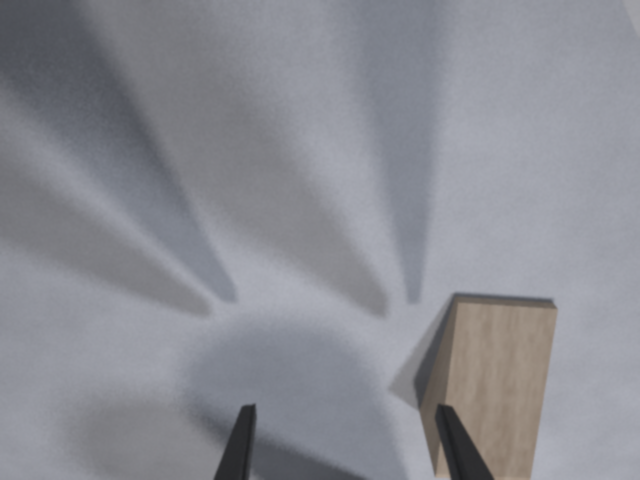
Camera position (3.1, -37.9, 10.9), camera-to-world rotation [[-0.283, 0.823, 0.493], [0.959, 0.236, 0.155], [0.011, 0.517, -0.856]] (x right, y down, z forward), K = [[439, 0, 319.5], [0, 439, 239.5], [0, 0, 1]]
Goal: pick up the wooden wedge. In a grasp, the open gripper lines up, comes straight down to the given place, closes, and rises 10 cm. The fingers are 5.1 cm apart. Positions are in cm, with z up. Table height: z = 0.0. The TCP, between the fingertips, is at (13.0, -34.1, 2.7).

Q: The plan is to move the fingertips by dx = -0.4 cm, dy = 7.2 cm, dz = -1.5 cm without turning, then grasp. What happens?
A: A finger hits the wooden wedge on the way in.

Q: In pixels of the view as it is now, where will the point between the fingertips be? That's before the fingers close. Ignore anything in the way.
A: (552, 403)
